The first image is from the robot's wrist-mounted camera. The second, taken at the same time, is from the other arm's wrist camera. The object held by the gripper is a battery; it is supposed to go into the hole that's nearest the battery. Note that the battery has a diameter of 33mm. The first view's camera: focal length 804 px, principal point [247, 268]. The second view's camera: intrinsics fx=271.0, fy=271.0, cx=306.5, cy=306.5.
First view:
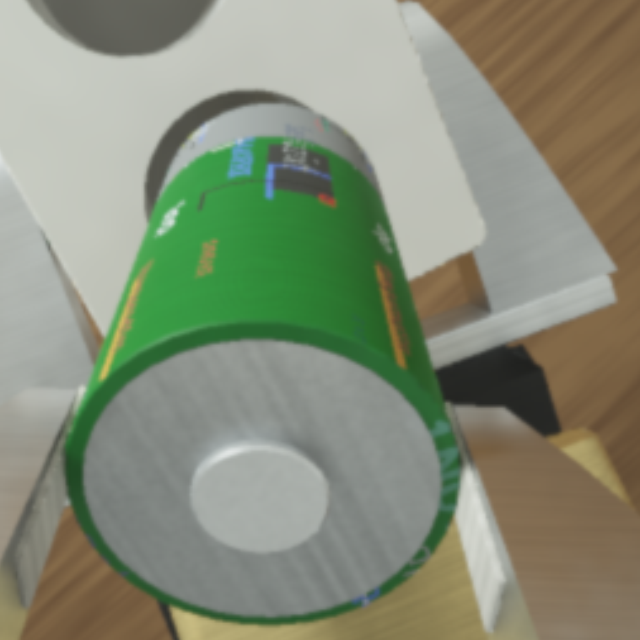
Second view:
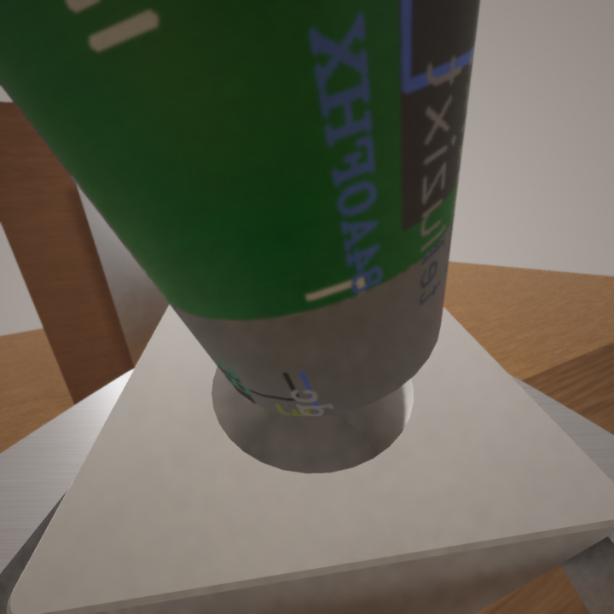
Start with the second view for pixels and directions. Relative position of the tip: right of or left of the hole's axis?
Right
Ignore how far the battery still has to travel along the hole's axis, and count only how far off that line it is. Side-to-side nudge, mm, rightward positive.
-1 mm
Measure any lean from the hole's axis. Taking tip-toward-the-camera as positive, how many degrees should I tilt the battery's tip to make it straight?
8 degrees
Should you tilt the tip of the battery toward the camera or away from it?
toward
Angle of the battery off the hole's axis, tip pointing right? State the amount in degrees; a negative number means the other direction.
+13
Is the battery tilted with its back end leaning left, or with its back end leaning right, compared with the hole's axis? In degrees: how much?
Left, 13 degrees
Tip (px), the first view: [271, 210]
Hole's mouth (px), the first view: [249, 196]
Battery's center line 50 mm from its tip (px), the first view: [263, 411]
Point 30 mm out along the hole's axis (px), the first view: [282, 236]
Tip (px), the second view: [321, 313]
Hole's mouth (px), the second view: [312, 370]
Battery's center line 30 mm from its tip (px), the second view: [248, 54]
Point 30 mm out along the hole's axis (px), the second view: [313, 195]
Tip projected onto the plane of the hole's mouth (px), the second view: [320, 371]
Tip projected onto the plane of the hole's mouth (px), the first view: [258, 195]
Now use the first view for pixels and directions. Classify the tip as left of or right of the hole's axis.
Right
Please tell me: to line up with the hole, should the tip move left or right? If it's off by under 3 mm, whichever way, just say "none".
none
